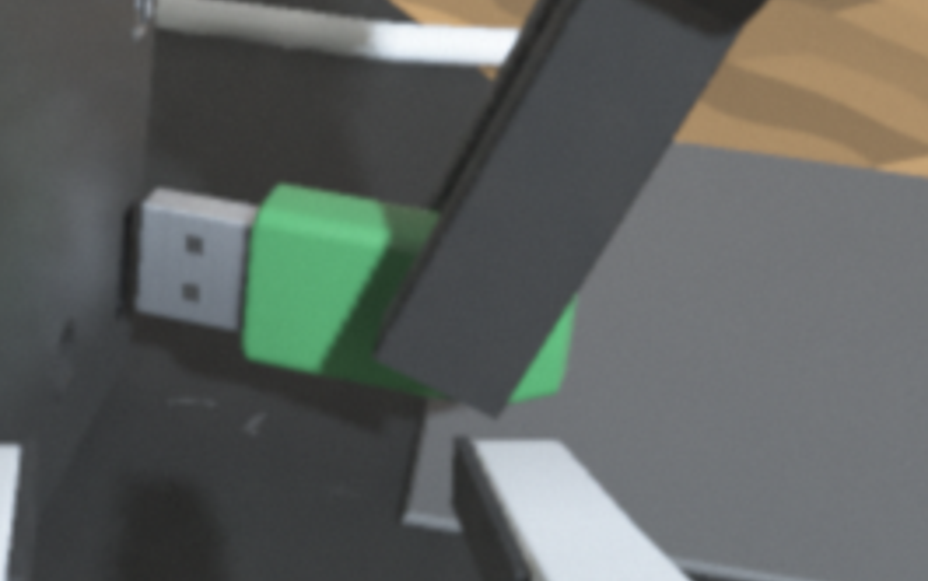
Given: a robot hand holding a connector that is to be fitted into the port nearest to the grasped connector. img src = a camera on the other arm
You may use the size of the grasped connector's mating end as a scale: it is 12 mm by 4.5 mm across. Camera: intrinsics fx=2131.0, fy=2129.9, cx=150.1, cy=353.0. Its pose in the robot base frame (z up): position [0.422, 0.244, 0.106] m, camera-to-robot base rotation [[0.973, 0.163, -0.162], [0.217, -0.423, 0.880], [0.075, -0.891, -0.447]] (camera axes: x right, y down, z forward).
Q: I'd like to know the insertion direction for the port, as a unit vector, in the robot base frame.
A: [-1.00, 0.00, 0.00]
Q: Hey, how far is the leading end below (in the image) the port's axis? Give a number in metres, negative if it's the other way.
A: -0.002
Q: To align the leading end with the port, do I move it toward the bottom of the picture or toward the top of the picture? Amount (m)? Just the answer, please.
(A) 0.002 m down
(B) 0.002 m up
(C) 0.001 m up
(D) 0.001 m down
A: A
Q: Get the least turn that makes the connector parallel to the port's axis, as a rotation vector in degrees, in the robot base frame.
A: [0, 1, 7]
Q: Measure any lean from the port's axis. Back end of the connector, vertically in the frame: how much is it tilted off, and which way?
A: 2°, down
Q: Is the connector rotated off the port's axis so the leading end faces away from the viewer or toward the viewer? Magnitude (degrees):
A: Away, 6°
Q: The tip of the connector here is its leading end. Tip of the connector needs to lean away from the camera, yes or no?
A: No
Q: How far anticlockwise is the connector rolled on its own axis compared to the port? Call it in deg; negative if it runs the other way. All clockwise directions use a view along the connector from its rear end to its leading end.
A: 1
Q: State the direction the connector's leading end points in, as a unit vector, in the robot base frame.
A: [-0.99, 0.11, -0.02]
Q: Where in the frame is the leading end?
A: [146, 249]
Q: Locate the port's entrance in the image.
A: [124, 261]
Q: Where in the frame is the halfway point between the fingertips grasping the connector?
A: [450, 320]
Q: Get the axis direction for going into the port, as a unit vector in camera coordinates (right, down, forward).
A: [-0.97, -0.16, 0.16]
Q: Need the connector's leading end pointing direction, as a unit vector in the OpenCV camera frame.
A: [-0.94, -0.19, 0.27]
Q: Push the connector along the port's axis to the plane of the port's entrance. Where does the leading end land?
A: [124, 246]
